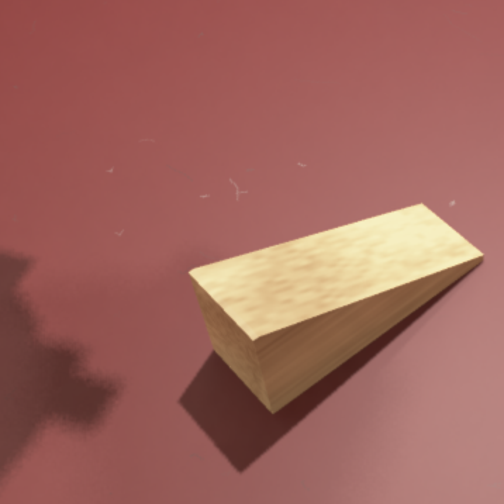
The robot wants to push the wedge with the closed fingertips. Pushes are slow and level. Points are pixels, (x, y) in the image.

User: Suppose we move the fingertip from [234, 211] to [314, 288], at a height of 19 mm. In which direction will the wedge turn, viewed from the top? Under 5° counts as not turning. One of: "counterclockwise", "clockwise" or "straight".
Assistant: straight
